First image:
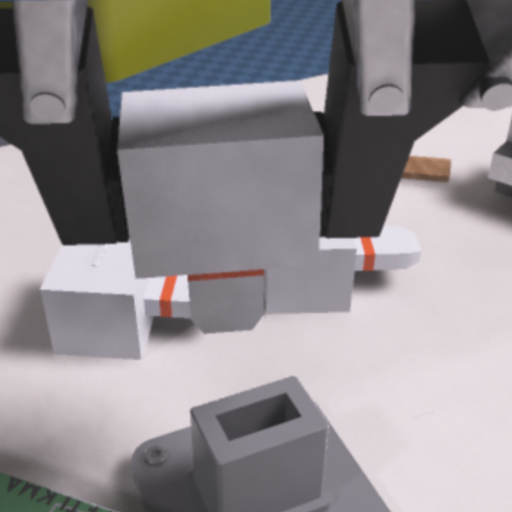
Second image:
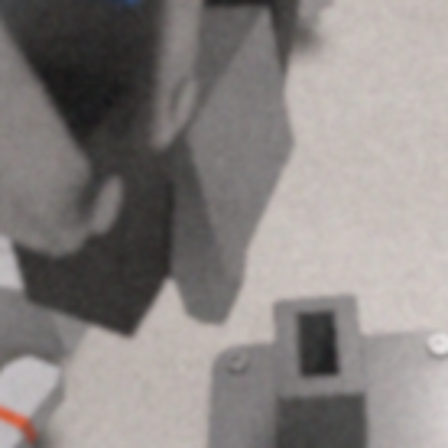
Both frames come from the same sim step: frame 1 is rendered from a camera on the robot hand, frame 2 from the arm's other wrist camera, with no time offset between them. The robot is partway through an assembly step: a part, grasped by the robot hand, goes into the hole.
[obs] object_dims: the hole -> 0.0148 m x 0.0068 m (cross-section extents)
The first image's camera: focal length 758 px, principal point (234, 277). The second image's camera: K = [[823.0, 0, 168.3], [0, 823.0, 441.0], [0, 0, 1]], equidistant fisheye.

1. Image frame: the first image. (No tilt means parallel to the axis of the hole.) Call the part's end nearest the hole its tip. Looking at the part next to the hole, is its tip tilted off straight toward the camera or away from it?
Its tip is tilted off toward the camera.
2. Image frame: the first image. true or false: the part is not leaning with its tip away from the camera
true
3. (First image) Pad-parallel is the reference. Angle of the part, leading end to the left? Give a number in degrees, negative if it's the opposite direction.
-1.3
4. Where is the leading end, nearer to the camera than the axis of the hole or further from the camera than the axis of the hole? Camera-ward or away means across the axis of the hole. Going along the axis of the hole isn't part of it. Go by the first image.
Further
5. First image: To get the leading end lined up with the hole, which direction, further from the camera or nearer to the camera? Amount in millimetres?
Nearer, 13 mm
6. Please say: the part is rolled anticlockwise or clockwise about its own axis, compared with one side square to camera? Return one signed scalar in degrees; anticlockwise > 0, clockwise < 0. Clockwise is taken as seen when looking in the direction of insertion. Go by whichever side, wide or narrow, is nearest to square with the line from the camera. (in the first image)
2.5
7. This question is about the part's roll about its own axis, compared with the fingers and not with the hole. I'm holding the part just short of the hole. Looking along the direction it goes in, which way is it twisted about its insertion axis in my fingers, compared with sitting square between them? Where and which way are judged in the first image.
Counterclockwise
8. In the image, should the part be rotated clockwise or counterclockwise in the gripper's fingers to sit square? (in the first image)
clockwise
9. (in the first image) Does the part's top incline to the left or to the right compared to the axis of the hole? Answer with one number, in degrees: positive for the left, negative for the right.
1.4
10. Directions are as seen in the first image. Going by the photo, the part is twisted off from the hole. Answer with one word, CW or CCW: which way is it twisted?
CW
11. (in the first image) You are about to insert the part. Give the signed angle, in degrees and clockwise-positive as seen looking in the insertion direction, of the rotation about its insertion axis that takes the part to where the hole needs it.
-18.0°
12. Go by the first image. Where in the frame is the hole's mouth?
(258, 416)
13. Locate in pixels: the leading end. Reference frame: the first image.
(227, 325)
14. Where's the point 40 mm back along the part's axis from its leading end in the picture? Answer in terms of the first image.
(217, 132)
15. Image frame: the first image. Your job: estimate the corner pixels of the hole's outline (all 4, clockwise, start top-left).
(215, 415), (286, 392), (302, 416), (228, 441)
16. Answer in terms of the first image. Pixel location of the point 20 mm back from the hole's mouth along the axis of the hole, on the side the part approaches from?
(259, 336)
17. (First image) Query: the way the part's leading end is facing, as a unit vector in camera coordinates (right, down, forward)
[0.04, 0.81, 0.59]
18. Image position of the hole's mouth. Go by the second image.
(317, 342)
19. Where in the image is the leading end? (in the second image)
(223, 304)
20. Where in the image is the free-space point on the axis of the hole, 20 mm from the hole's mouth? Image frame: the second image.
(306, 252)
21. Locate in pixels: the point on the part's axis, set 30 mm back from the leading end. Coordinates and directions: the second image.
(176, 149)
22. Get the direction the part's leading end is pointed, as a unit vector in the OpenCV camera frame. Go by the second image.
[0.25, 0.56, 0.79]
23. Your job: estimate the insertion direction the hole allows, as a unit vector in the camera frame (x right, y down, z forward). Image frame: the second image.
[0.22, 0.57, 0.79]
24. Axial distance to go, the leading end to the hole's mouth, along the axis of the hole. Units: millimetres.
11 mm
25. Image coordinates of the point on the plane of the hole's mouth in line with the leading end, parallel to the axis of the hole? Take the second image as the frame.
(234, 351)
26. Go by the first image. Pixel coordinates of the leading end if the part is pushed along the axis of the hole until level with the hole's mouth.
(228, 368)
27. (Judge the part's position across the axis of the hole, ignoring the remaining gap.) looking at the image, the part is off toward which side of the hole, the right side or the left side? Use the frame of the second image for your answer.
the left side
